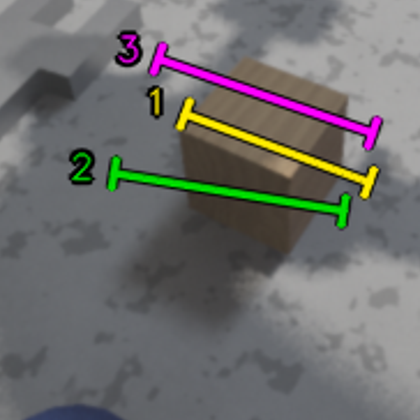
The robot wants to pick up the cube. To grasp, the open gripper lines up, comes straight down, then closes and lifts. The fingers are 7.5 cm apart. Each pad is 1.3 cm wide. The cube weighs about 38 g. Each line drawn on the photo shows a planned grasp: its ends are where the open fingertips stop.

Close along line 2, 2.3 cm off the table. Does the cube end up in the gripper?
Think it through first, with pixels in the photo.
Open fingertips: [114, 173] and [343, 211]
Way in: clear.
The fingers overlap it by 1.7 cm from their tips.
They meet a corner or a slope.
That's too steep for friction to hold.
Answer: No
